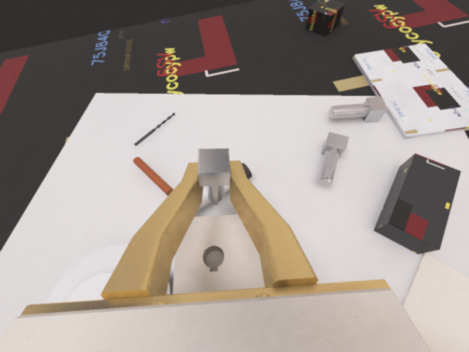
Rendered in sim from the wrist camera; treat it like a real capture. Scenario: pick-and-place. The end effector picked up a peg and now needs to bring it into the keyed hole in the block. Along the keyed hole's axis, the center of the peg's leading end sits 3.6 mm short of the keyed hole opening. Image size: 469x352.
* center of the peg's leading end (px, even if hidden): (215, 195)
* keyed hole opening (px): (213, 256)
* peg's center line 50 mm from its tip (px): (213, 160)
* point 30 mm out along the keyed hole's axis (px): (209, 248)
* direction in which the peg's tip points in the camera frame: [-0.06, 0.47, 0.88]
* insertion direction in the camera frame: [-0.02, 0.48, 0.88]
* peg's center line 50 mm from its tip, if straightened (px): (210, 160)
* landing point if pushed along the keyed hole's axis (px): (216, 196)
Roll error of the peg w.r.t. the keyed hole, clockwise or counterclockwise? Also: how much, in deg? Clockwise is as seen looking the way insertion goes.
0°
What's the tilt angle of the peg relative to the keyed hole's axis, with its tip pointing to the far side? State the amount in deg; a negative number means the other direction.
1
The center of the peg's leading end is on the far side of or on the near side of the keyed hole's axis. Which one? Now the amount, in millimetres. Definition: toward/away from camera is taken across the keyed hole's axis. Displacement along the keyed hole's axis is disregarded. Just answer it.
far side, 43.2 mm
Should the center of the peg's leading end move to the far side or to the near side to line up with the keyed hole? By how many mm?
near side, 43.2 mm
